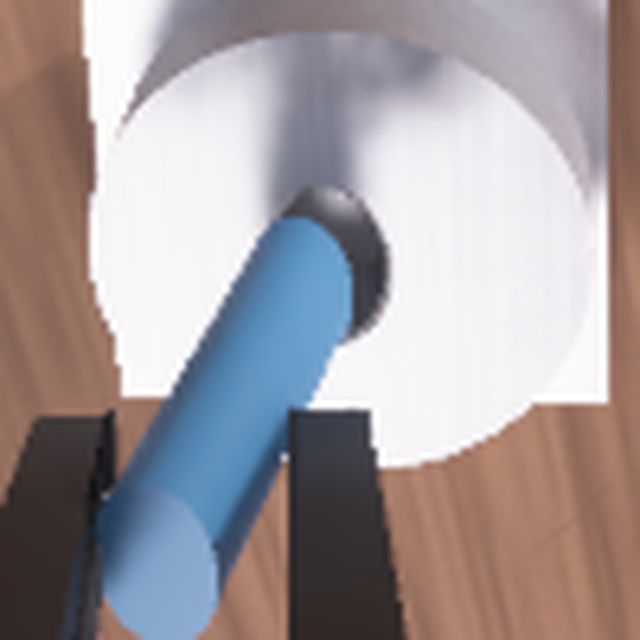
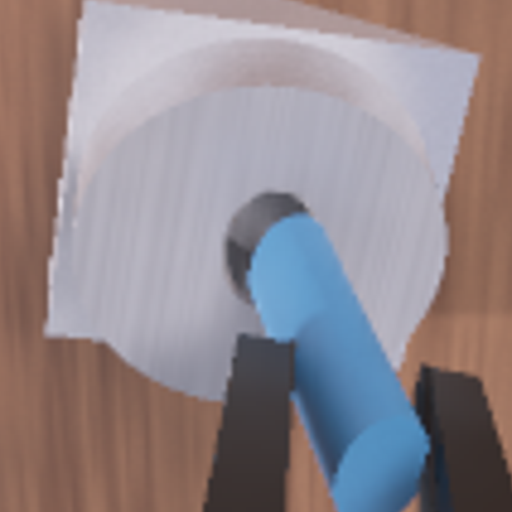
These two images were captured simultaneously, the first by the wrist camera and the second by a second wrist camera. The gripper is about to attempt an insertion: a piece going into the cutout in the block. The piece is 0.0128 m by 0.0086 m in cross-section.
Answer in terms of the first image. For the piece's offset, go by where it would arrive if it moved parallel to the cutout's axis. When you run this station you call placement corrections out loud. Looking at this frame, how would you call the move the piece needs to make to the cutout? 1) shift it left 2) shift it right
2
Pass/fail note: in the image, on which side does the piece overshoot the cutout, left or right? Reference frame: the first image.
Left
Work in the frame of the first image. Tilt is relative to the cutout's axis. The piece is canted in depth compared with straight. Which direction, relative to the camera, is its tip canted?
Toward the camera
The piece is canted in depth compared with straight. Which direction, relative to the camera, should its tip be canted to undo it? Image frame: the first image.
Away from the camera
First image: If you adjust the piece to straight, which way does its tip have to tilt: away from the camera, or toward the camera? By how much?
Away from the camera, 2 degrees
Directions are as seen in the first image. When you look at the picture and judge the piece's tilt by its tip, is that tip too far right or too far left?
The tip is too far right.
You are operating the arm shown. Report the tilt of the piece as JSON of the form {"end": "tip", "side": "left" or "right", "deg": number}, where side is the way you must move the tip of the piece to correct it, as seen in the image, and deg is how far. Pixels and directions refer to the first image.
{"end": "tip", "side": "left", "deg": 10}
